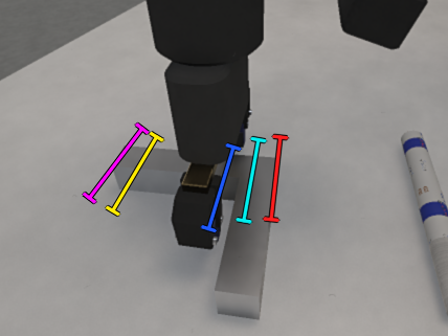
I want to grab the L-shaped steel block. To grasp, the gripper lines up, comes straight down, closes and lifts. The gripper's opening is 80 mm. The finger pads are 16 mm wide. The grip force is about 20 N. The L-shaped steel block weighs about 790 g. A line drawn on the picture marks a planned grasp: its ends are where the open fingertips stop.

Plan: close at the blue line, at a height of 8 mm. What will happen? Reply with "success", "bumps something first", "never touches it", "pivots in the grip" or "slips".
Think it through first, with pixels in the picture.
Open fingertips: [208, 228] and [233, 147]
Way in: clear.
The fingers overlap it by 15 mm from their tips.
Width at the pads: 22 mm
Once gripped, the pads press on it head-on.
Weight: about 790 g
Center of mass: [215, 198], 21 mm horizontally from the middle of where it's gripped
The pads can hold that.
Answer: success
